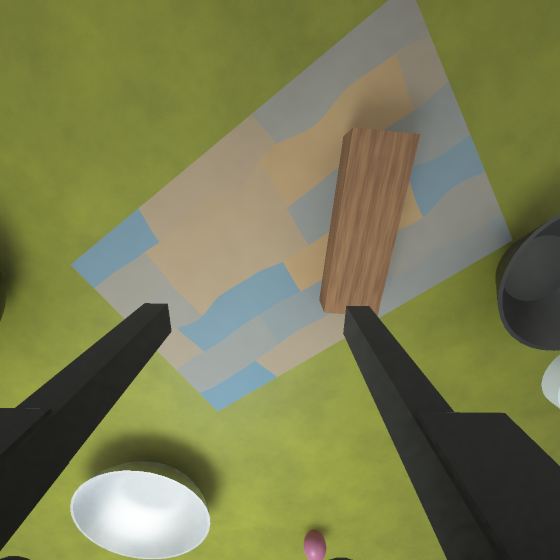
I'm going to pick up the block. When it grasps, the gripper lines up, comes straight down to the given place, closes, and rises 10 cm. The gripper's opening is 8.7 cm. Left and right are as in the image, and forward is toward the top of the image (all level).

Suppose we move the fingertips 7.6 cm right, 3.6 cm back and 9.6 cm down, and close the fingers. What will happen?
It's held firmly, and lifts cleanly.

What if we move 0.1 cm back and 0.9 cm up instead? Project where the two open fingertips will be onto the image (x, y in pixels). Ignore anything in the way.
[163, 327] and [348, 330]

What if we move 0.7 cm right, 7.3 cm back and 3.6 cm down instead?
[214, 383] and [333, 384]

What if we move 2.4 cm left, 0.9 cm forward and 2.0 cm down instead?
[140, 285] and [294, 287]

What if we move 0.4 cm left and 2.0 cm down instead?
[177, 300] and [328, 302]

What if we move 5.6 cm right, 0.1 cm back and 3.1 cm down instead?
[281, 294] and [421, 296]

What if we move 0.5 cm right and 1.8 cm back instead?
[184, 347] and [349, 349]

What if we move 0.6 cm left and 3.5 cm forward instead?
[146, 246] and [336, 249]

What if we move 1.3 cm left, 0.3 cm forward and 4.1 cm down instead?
[176, 283] and [309, 285]
